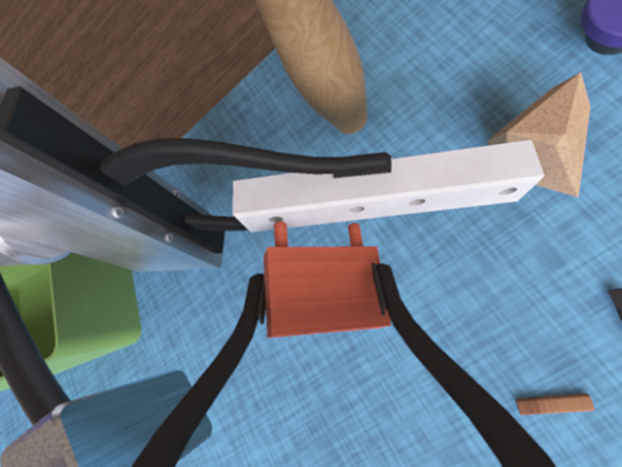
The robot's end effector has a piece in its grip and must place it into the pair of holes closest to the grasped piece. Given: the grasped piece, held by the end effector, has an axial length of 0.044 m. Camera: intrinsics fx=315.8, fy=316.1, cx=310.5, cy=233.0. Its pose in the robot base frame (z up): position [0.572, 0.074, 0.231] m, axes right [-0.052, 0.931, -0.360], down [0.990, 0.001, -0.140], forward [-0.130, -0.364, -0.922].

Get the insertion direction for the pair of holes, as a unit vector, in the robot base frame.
[-0.97, -0.18, -0.16]
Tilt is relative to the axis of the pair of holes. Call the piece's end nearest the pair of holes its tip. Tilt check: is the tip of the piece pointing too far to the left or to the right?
left
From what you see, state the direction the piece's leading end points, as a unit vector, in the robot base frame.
[-0.96, -0.22, -0.15]
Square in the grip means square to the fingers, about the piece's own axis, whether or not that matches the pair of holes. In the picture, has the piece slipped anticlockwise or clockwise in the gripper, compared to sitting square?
clockwise
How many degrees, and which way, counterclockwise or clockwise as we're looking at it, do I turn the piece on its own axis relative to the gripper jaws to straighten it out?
20.6 degrees counterclockwise
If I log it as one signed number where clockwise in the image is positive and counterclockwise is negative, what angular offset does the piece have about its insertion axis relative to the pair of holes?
25.2°
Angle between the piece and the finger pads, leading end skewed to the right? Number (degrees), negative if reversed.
-1.8
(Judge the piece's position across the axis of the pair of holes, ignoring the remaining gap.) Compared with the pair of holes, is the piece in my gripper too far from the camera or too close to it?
It's too far from the camera.
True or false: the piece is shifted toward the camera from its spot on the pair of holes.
False
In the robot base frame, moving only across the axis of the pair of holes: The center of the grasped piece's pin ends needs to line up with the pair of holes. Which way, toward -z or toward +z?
+z
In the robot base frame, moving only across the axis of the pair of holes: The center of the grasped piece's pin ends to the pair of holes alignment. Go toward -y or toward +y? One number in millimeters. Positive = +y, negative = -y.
2
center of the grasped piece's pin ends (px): (318, 223)
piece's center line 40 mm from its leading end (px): (329, 320)
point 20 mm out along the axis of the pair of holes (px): (319, 262)
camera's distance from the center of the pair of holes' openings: 12.7 cm
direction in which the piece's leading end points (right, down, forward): [-0.10, -0.93, 0.34]
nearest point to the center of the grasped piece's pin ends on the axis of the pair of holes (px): (315, 216)
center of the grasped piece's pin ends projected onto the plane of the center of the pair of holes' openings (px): (317, 222)
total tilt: 2.0°
